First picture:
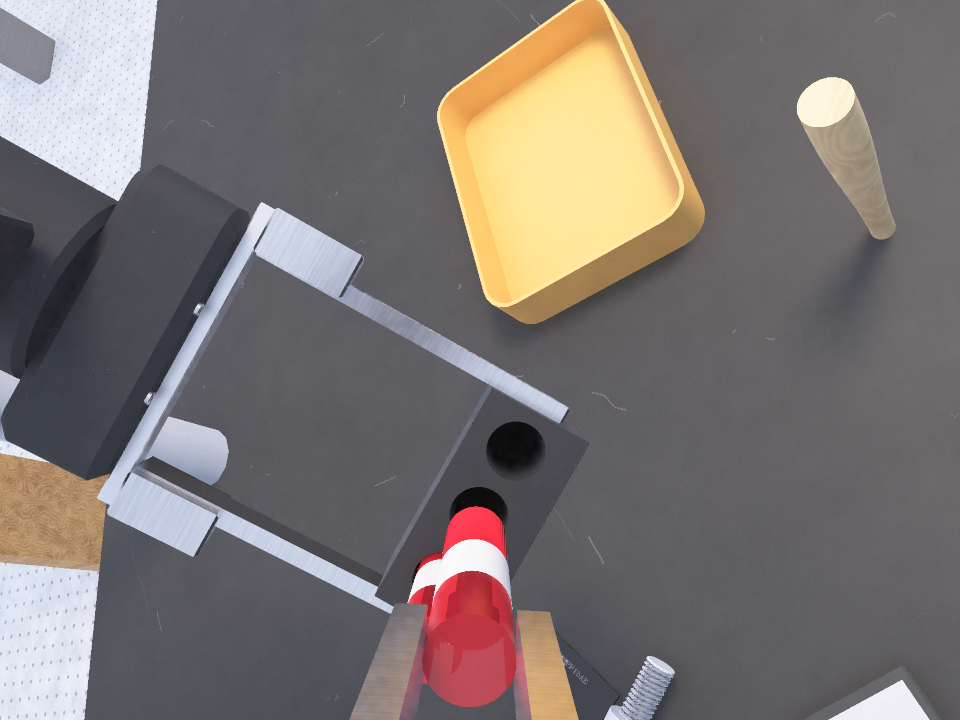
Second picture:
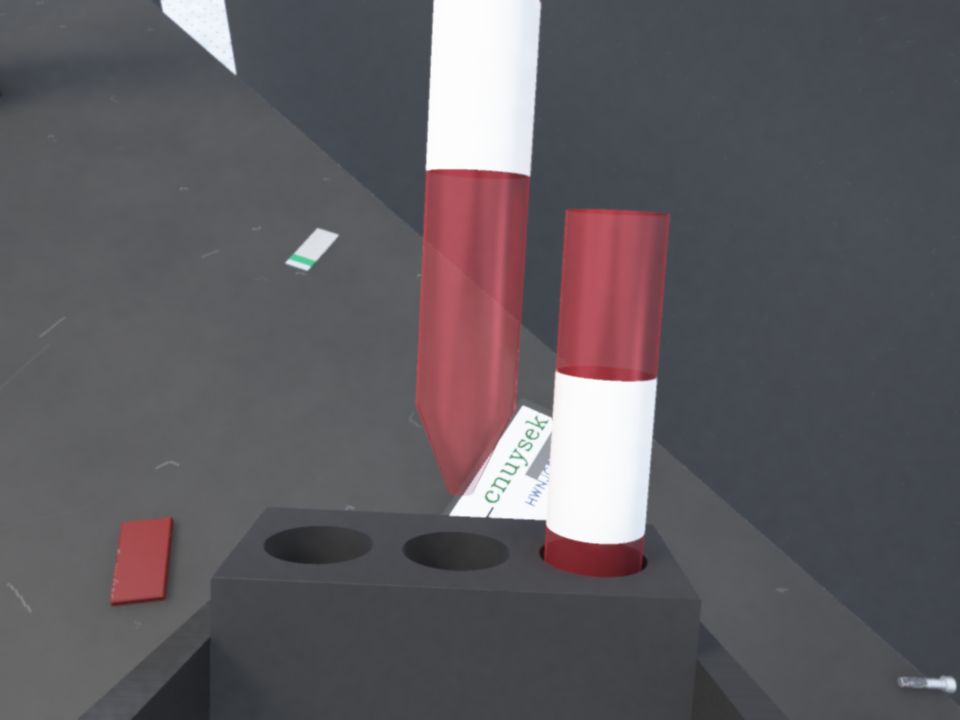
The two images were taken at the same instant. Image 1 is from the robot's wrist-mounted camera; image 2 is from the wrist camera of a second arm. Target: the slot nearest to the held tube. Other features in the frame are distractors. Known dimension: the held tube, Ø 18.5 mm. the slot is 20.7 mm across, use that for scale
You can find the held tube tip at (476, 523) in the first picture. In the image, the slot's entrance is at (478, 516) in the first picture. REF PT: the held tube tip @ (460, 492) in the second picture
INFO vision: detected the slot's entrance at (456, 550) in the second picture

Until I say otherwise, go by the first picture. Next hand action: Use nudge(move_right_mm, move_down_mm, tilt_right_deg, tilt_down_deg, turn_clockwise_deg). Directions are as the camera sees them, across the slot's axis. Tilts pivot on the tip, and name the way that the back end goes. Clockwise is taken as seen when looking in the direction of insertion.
nudge(0.6, -0.1, 0, 0, 0)
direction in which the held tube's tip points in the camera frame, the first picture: [0.01, -0.03, 1.00]
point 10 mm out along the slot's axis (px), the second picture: (458, 499)
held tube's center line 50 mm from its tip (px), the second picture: (475, 224)
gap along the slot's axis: 11.5 mm
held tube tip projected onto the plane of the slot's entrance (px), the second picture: (458, 551)
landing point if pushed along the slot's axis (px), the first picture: (477, 516)

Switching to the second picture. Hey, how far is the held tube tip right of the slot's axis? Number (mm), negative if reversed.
0.3
